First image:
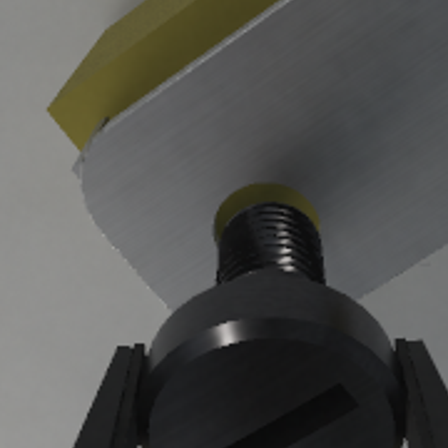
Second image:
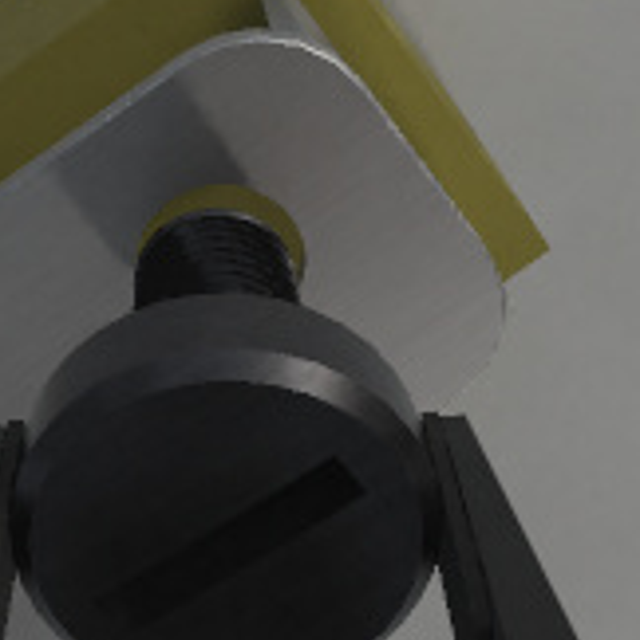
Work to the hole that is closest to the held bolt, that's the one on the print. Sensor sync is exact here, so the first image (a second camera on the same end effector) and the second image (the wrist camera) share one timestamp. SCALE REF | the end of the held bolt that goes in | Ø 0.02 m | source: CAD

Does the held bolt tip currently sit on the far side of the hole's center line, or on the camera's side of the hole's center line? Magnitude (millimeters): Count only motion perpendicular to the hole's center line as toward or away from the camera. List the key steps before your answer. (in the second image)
The second image: tip at (215,279), hole at (220,263)
The first image: tip at (270,245), hole at (266,231)
Let g be the gap along the axis, d the offset away from the second image's camera, and s the offset to the right in the second image
s ≈ -0.8 mm
In the second image it looks 1.9 mm out along the axis: 0.4 g + 0.92 d = 1.9
In the first image it looks 2.7 mm out along the axis: 0.45 g - 0.88 d + 0.14 s = 2.7
Solving: g = 5.6 mm, d = -0.4 mm
Answer: 0.4 mm to the camera's side
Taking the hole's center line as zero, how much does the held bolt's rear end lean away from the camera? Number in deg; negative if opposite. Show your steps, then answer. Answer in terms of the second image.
If it were straight, the held bolt would be seen about 24° from end-on
It's seen about 24° from end-on
Its rear end leans 24 - 24 = 0°
Answer: 0
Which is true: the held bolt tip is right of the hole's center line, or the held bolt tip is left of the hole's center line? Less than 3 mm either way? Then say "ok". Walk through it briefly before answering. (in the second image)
Tip at (215,279), hole at (220,263)
Gap along the axis ≈ 5.5 mm
Pushed straight in, it lands at (213,261)
Its miss has a component of 6.5 px left
Scale that way ≈ 8.03 px/mm
Offset = 6.5 / 8.03 = 0.8 mm
Answer: ok
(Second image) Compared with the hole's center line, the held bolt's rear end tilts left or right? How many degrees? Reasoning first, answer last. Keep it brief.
Tip at (215,279)
50 mm back along its center line: (224,497)
If it were straight, that would be at (240,497)
The difference has a component of 15.4 px left
At about 10.99 px/mm, that's 15.4 / 10.99 = 1.4 mm
Its rear end leans asin(1.4 / 50) = 2° that way, so its tip points right
Answer: 2 degrees left
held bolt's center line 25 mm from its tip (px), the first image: (270,313)
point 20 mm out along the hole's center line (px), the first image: (263,281)
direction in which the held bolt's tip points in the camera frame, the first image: [-0.01, -0.27, 0.96]
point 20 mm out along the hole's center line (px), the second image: (229,332)
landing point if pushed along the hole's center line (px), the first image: (271,232)
